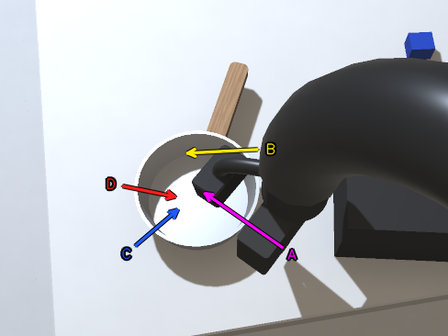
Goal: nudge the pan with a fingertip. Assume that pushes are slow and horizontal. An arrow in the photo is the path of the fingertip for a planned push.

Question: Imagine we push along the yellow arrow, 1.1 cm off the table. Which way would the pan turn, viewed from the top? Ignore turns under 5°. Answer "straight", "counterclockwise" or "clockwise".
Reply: counterclockwise
